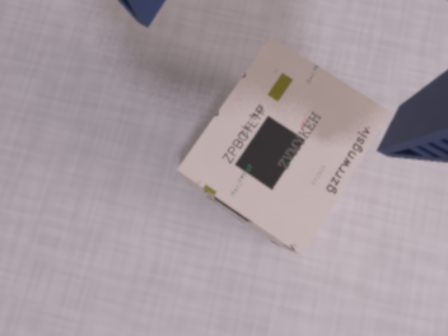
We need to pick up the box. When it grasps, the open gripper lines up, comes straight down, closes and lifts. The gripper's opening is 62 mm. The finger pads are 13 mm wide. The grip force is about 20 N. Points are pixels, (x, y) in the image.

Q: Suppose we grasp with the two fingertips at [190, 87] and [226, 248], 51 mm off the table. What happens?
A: It slips out as the fingers close.
